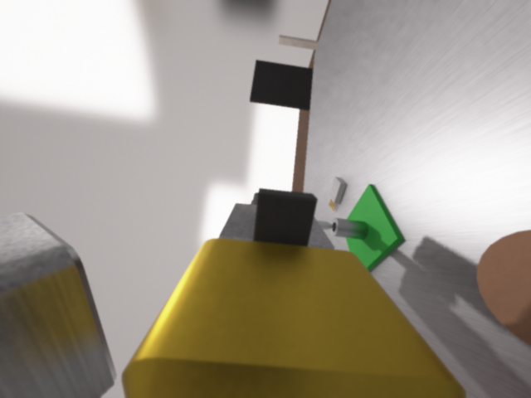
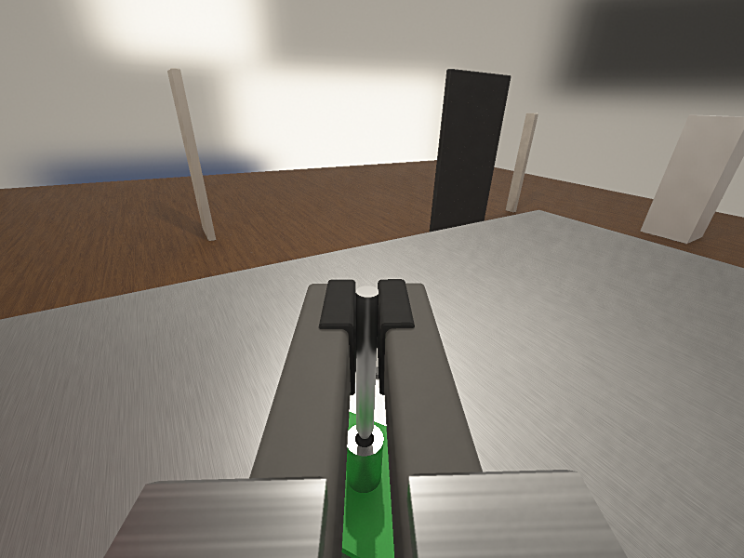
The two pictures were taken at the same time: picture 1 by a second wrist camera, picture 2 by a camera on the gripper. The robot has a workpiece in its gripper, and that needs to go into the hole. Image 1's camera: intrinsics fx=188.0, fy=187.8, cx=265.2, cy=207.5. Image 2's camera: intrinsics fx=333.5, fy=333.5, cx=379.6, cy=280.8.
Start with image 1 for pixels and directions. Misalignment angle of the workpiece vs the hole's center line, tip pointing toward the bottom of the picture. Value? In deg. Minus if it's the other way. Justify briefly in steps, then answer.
Tip at [331, 226]
10 mm back along its center line: [319, 224]
If it were straight, that would be at [319, 224]
The difference has a component of 0.0 px toward the top of the picture
At about 1.25 px/mm, that's 0.0 / 1.25 = 0.0 mm
Its rear end leans asin(0.0 / 10) = 0° that way
=> 0

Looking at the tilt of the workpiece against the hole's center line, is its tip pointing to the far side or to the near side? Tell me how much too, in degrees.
0 deg
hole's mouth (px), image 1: [334, 226]
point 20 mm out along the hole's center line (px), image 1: [309, 223]
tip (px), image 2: [364, 434]
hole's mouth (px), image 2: [364, 438]
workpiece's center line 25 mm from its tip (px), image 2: [365, 387]
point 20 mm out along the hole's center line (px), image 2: [365, 402]
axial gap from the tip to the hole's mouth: 2.2 mm
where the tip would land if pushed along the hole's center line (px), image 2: [364, 438]
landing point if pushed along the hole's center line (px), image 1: [334, 226]
